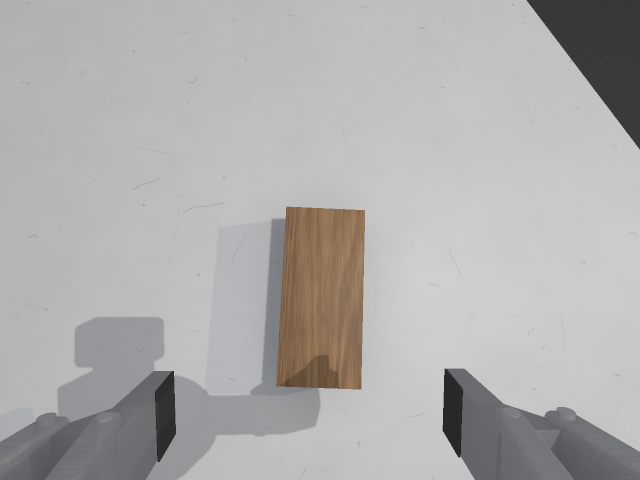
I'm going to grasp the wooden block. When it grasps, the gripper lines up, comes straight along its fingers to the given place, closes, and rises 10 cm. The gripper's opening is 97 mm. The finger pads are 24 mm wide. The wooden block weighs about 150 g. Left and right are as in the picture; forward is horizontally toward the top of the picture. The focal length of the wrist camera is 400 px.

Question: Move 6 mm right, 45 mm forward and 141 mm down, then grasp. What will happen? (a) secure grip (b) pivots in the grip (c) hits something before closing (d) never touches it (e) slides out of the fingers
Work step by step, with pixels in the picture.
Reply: Open fingertips: [252, 292] and [385, 292]
Their height above the table: 17 mm
Way in: clear.
The fingers overlap it by 24 mm from their tips.
Width at the pads: 56 mm
Once gripped, the pads press on it head-on.
Weight: about 150 g
Center of mass: [321, 295]
The pads can hold that.
Answer: a

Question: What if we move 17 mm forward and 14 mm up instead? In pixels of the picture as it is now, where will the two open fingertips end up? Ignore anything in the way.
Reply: [163, 359] and [454, 356]

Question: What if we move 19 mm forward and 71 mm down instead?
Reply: [220, 335] and [399, 333]

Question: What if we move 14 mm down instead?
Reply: [187, 394] and [432, 392]

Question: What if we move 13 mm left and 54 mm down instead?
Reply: [184, 377] and [381, 375]

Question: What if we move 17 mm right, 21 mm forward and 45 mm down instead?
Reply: [244, 334] and [445, 333]

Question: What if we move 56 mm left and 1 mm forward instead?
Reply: [16, 400] and [289, 397]

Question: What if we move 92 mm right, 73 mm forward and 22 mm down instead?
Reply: [406, 218] and [618, 218]
